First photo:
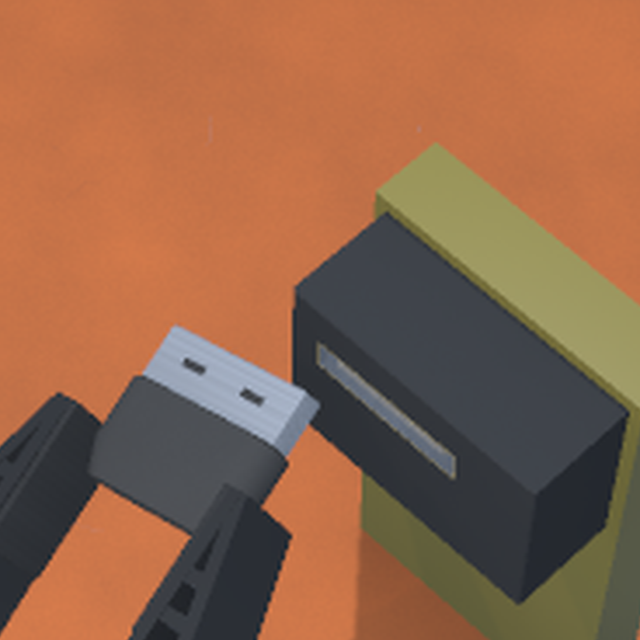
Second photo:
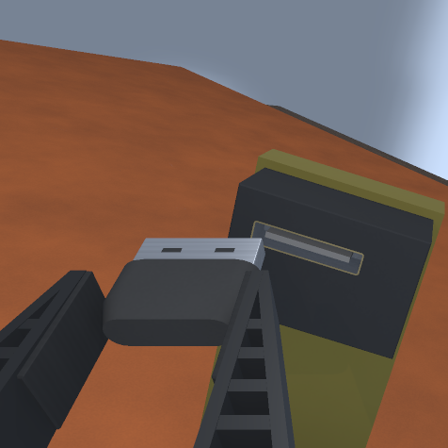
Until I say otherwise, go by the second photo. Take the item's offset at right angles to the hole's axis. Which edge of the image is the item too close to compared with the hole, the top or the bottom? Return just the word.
top
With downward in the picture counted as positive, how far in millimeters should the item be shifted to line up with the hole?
+3 mm
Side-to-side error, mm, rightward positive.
-23 mm
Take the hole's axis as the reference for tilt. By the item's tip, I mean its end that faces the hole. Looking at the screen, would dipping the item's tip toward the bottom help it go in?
Yes
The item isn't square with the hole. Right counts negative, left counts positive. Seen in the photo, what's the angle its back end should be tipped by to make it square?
4°
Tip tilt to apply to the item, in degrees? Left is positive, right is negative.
-4°
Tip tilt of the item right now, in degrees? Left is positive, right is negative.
+4°
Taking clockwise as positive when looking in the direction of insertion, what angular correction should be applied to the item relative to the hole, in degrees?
16°
